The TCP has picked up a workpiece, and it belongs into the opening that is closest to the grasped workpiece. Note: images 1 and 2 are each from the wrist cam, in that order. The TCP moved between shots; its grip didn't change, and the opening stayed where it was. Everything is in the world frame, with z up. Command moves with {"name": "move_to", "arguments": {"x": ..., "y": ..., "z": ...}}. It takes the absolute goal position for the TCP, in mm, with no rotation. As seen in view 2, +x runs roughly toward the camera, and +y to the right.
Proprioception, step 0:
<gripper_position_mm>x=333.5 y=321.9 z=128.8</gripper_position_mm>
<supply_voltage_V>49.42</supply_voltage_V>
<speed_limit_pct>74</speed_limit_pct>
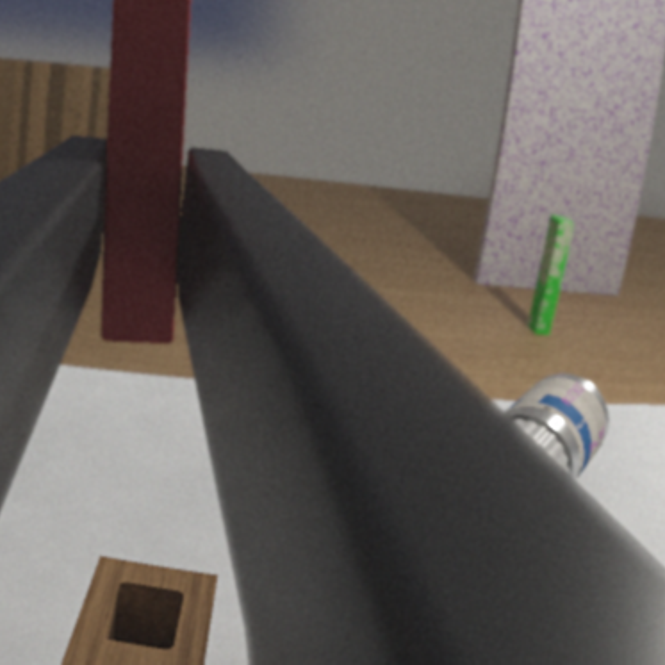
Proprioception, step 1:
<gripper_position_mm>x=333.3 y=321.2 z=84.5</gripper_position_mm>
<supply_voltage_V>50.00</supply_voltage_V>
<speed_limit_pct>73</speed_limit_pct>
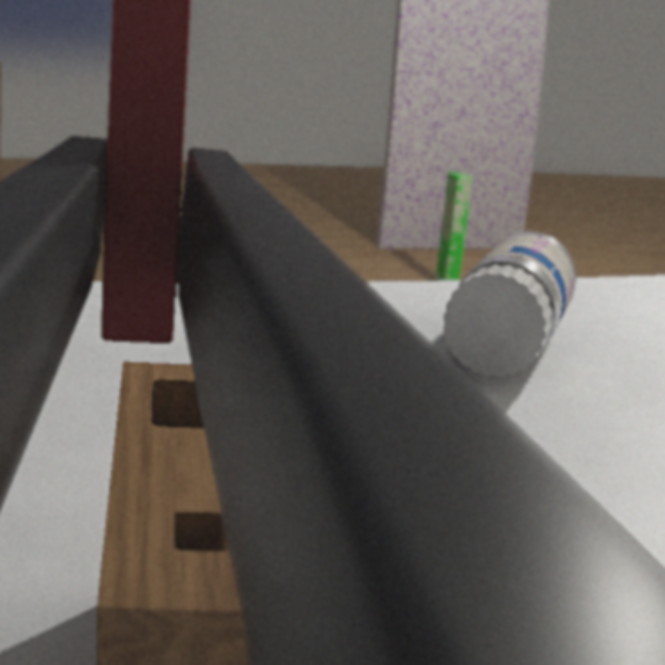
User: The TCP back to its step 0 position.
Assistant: {"name": "move_to", "arguments": {"x": 333.5, "y": 321.9, "z": 128.8}}

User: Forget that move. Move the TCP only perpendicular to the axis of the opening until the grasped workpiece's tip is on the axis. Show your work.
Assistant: Now at x=333.3 y=321.2 z=84.5
Move by x=2.3 y=8.8 z=0.0
x: 333.3 + 2.3 = 335.6
y: 321.2 + 8.8 = 330.0
z: 84.5 + 0.0 = 84.5
So: {"name": "move_to", "arguments": {"x": 335.6, "y": 330.0, "z": 84.5}}
